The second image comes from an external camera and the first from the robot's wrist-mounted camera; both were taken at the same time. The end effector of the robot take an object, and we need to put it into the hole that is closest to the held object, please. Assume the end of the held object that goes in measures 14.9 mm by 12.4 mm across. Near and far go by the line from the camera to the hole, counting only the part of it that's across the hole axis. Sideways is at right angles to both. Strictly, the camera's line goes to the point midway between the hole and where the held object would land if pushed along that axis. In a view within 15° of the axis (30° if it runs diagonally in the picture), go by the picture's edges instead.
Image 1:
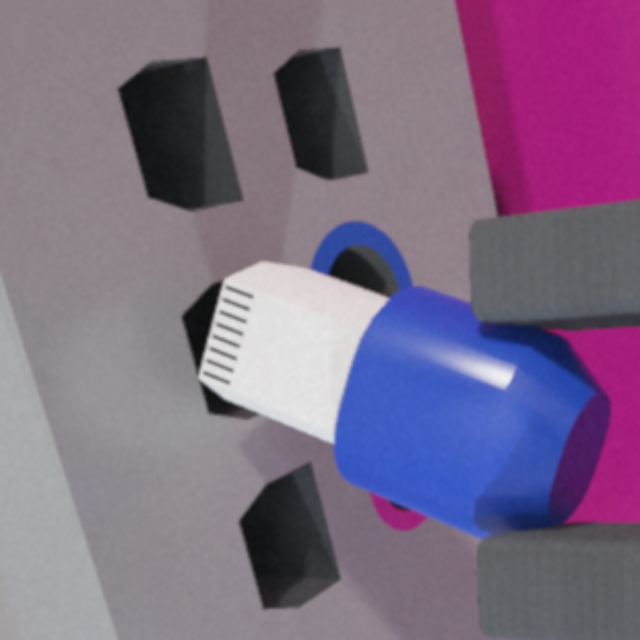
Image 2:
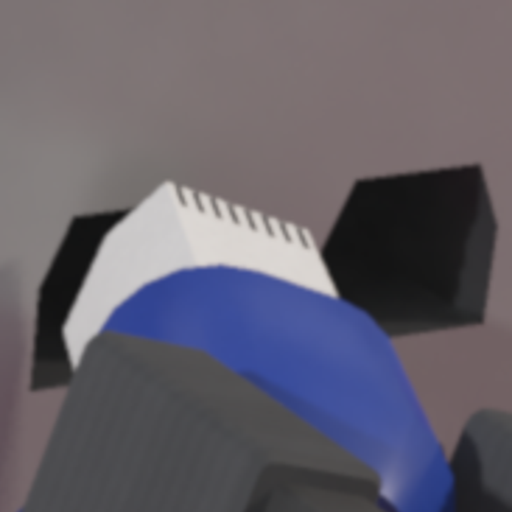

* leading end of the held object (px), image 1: (249, 330)
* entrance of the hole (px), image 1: (238, 349)
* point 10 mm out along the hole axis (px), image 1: (308, 344)
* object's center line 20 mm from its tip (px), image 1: (410, 393)
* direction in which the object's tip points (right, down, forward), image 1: [-0.89, -0.34, 0.31]
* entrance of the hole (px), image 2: (132, 293)
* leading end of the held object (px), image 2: (199, 284)
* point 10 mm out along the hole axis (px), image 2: (208, 346)
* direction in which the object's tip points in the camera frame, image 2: [-0.01, -0.46, 0.89]
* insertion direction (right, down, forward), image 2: [-0.39, -0.41, 0.82]
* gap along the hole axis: 4.5 mm
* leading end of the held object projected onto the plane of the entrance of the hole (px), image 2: (165, 261)
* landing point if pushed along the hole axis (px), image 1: (218, 333)

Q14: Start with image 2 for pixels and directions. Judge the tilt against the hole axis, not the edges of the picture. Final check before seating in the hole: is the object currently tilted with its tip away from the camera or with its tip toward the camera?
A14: It is tilted with its tip 17.7° away from the camera.

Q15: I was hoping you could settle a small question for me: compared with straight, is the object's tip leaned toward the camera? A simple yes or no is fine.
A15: No

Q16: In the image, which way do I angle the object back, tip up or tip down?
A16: Tip down

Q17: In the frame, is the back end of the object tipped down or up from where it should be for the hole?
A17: down

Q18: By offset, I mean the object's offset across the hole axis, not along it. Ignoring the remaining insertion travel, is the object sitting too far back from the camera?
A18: Yes.

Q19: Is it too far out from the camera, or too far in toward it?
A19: Too far out from the camera, 0.7 mm.

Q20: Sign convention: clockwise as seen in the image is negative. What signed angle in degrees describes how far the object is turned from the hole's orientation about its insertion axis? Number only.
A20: -17.9

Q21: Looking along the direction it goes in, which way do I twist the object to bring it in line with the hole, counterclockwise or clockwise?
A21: Twist it 17.9° counterclockwise.
